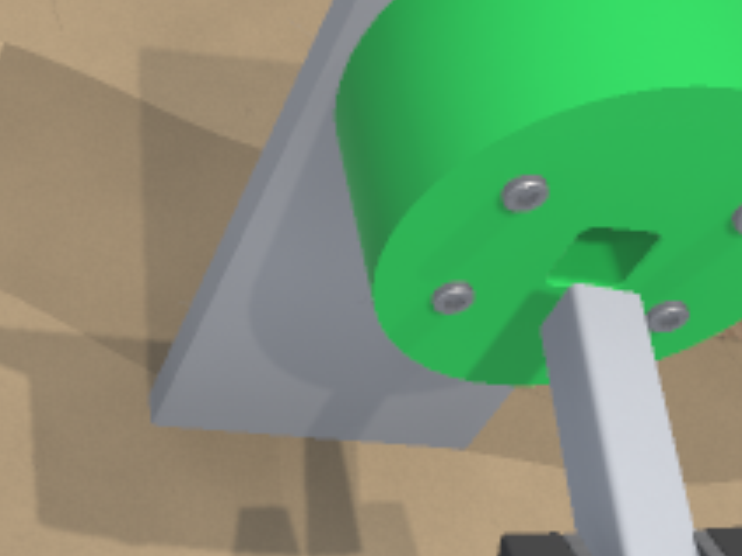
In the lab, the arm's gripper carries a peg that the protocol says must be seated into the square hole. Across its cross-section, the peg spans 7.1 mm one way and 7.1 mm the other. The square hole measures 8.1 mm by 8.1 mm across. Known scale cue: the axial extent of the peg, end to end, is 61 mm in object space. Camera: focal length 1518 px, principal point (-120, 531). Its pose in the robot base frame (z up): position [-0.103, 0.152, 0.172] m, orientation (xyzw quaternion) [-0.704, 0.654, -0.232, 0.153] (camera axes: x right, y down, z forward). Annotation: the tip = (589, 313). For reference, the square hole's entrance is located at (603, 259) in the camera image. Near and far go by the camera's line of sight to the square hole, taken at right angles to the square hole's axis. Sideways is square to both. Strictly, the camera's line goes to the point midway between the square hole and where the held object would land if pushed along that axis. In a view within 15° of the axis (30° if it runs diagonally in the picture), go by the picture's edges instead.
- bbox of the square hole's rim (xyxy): [544, 228, 664, 289]
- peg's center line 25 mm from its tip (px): (630, 517)
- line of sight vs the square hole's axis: 53°
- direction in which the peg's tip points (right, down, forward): [0.12, -0.81, 0.57]
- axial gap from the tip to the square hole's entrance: 5.6 mm
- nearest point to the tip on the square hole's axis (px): (617, 302)
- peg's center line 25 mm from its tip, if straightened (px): (657, 528)
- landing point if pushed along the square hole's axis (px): (576, 270)
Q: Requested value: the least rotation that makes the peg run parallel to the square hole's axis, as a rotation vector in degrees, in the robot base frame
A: [0, -3, 7]
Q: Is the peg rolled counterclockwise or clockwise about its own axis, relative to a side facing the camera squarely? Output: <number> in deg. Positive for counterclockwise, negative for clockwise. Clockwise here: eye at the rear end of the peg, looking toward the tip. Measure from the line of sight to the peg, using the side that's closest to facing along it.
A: -35
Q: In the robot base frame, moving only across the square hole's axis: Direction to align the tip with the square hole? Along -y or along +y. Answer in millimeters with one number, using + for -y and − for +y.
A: +1.9
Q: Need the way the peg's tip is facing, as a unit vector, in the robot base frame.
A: [1.00, -0.09, -0.05]
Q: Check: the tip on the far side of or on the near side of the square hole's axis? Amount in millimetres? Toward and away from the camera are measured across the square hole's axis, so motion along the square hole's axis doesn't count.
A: far side, 0.3 mm
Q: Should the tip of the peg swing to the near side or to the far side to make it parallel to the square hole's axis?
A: near side
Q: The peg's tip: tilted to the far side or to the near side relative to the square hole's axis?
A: far side
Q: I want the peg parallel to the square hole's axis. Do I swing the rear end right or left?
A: right
